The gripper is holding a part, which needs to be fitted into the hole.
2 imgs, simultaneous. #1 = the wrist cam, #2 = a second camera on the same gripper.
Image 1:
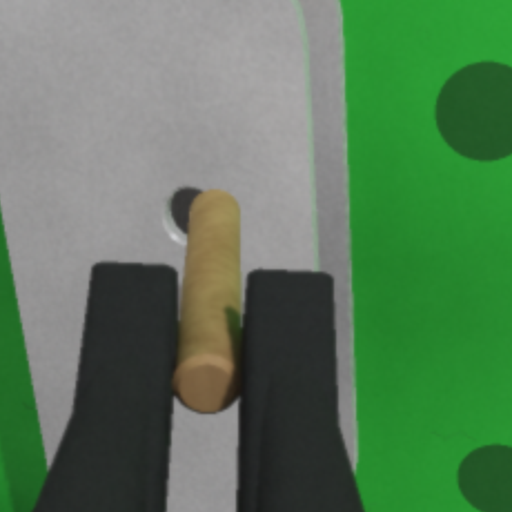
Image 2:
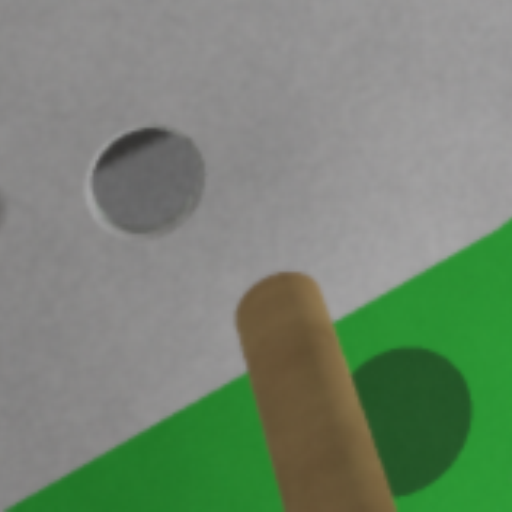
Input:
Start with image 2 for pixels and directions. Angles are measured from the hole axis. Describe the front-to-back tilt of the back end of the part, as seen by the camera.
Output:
Leaning away from the camera

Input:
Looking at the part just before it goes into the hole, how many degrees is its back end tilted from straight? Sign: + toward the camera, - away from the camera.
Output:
-20°

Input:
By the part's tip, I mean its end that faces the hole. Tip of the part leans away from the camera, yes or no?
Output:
No

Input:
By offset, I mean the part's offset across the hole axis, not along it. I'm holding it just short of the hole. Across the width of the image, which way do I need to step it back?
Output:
To the left.

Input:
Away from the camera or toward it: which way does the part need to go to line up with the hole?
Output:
toward

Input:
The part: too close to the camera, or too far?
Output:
Too far

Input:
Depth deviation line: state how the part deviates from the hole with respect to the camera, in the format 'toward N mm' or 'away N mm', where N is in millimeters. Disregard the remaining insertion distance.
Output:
away 7.3 mm
